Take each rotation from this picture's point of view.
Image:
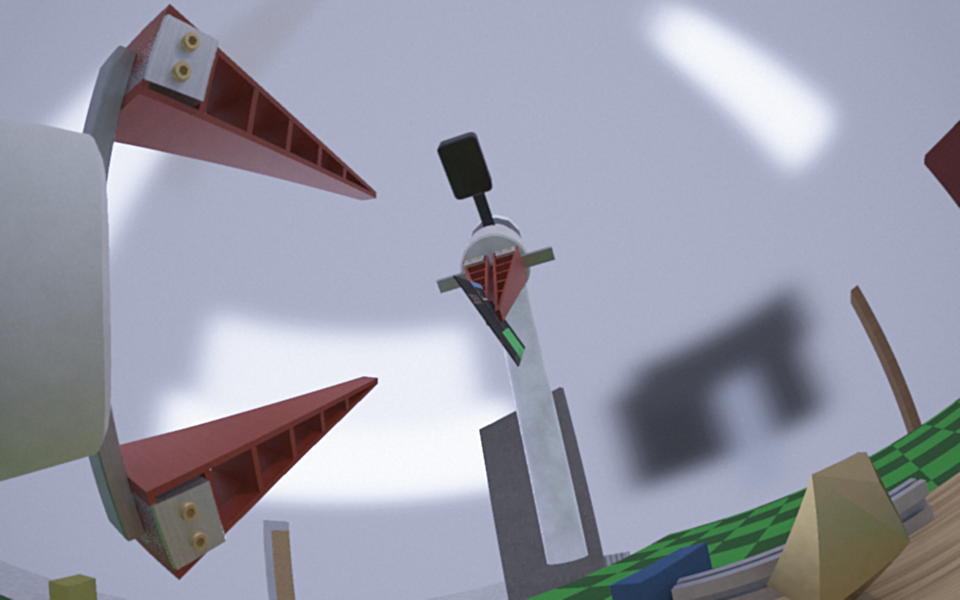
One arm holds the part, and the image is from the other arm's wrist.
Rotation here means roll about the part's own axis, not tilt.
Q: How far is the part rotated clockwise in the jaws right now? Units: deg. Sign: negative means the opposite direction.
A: -20.1
